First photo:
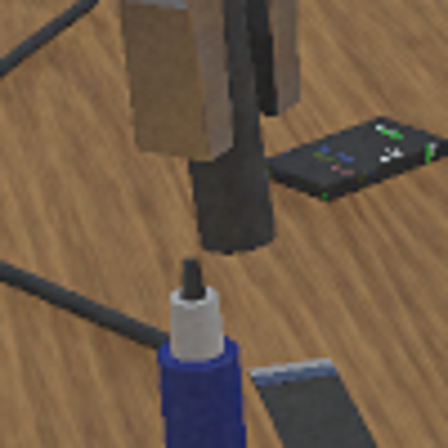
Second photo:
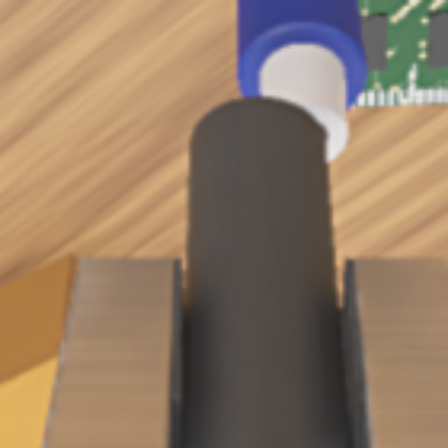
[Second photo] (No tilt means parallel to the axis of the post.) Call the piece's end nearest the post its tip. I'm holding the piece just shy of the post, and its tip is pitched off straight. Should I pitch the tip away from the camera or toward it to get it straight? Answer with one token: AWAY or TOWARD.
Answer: AWAY
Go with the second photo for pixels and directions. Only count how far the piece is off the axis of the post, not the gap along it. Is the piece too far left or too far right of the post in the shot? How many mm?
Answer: Left, 6 mm
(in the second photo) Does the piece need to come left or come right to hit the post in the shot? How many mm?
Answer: Right, 6 mm
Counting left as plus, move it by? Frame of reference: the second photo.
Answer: -6 mm
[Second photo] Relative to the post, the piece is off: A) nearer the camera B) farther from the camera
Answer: A
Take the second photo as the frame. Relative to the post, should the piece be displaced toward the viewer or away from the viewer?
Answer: Away from the viewer
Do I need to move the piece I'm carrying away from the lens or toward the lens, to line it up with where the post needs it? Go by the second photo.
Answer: I need to move it away from the lens.
